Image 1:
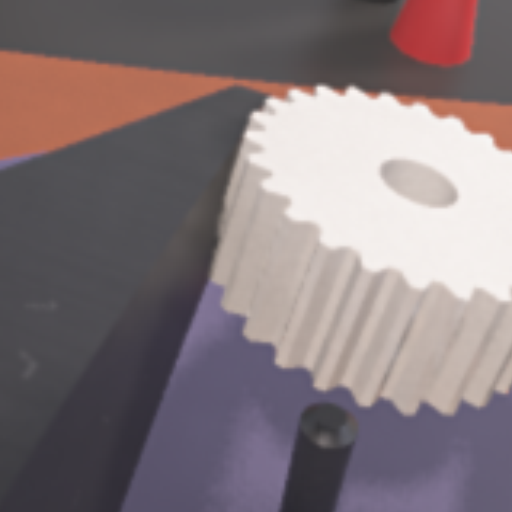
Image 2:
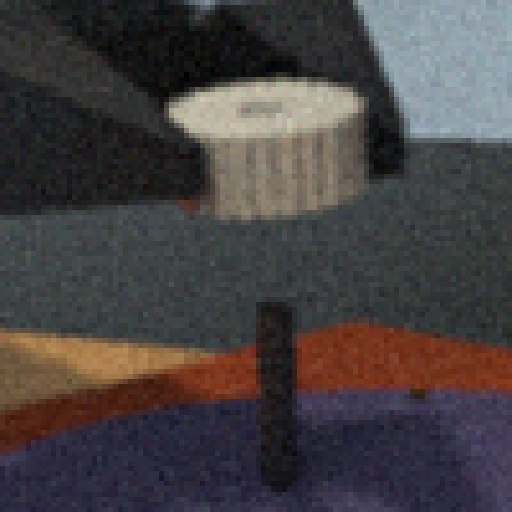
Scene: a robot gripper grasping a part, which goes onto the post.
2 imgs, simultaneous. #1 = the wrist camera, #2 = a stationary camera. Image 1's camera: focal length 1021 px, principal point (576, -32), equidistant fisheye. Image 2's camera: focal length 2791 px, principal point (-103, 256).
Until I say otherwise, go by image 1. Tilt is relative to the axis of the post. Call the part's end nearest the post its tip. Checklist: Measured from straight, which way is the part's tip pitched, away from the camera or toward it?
The tip is pitched 6° toward the camera.

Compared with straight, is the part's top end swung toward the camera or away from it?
The top end is swung away from the camera.

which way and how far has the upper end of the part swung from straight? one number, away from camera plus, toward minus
+6°

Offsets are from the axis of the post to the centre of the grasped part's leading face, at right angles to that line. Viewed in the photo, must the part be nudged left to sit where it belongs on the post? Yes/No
Yes

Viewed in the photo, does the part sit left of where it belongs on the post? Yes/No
No

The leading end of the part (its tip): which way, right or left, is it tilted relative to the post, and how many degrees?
Left, 6°

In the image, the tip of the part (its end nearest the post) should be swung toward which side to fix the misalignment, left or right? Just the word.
right
